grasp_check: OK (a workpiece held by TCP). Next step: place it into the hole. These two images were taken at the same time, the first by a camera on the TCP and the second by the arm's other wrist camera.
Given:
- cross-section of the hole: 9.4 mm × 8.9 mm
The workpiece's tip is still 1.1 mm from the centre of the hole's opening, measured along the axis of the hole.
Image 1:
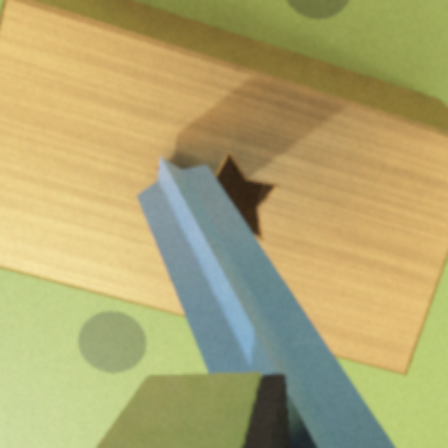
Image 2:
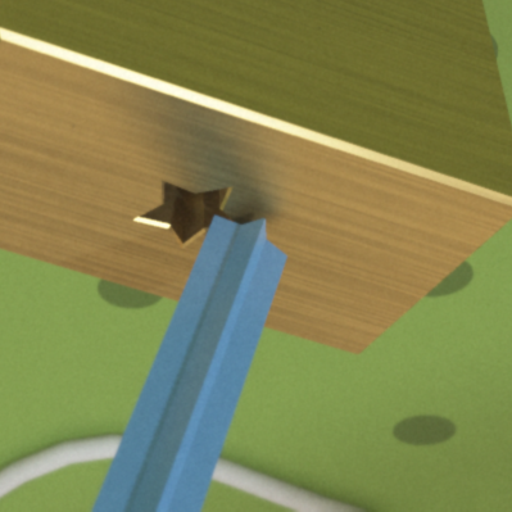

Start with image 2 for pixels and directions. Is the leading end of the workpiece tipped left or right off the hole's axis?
right

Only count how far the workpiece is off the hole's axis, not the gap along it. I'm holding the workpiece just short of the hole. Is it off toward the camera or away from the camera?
It's off away from the camera.

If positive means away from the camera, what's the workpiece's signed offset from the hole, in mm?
+3 mm

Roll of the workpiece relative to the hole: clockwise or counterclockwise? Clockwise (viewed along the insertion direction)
counterclockwise

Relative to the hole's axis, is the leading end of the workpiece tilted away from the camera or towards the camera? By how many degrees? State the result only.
10 degrees away

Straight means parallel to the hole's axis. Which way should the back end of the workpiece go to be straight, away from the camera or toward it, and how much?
Away from the camera, 10 degrees.
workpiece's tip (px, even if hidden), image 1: [175, 188]
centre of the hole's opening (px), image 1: [231, 201]
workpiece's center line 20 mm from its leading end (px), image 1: [217, 266]
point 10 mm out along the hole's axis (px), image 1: [222, 227]
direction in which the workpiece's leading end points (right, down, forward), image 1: [-0.38, -0.36, 0.85]
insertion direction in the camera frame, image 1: [-0.09, -0.27, 0.96]
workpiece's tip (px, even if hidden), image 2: [246, 239]
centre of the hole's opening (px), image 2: [190, 213]
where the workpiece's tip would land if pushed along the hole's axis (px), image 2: [245, 230]
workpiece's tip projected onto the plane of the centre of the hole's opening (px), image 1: [177, 186]

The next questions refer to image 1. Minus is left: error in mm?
-5 mm

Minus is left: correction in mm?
5 mm
